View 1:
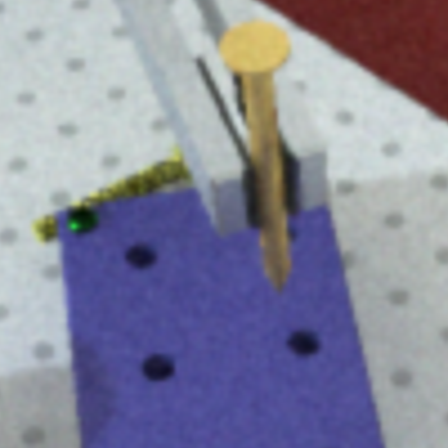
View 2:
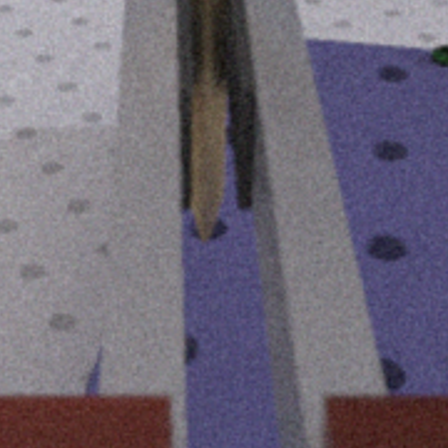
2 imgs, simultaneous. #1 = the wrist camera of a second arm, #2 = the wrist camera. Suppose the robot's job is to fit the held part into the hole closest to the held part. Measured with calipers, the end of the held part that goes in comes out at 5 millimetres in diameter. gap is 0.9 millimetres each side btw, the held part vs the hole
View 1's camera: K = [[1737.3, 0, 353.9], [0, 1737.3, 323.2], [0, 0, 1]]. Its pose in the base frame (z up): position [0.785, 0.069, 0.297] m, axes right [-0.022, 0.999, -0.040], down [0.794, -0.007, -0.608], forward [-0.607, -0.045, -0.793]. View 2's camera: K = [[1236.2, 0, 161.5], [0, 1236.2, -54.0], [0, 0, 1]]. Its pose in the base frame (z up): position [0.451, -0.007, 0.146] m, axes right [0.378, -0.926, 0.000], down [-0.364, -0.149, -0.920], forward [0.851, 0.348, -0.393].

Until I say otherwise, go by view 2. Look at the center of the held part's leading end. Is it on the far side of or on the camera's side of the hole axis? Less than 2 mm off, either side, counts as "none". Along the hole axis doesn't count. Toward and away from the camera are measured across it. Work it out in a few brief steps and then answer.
View 2: tip at (205, 241), hole at (175, 348)
View 1: tip at (279, 291), hole at (304, 342)
Let g be the gap along the axis, d the offset away from view 2's camera, and s the offset to the right in view 2
s ≈ 4.0 mm
In view 2 it looks 14.0 mm out along the axis: 0.75 g + 0.66 d - 0.01 s = 14.0
In view 1 it looks 10.0 mm out along the axis: 0.6 g - 0.78 d - 0.19 s = 10.0
Solving: g = 18.4 mm, d = 0.4 mm
Answer: none

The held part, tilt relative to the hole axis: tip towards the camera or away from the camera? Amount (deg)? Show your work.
If it were straight, the held part would be seen about 53° from end-on
It's seen about 56° from end-on
Its tail end leans 56 - 53 = 3° away from the camera, so its tip points towards the camera
Answer: towards, 3°

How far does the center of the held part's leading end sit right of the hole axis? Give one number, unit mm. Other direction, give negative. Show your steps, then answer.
Tip at (205, 241), hole at (175, 348)
Gap along the axis ≈ 18.3 mm
Pushed straight in, it lands at (203, 347)
Its miss has a component of 27.8 px right
Scale that way ≈ 7.0 px/mm
Offset = 27.8 / 7.0 = 4.0 mm
Answer: 4.0
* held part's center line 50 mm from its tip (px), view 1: (261, 111)
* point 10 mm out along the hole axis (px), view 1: (301, 311)
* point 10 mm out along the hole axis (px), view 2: (175, 291)
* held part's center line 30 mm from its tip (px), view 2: (207, 43)
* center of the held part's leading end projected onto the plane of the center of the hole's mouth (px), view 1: (286, 349)

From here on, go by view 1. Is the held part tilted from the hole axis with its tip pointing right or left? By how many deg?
left, 1°
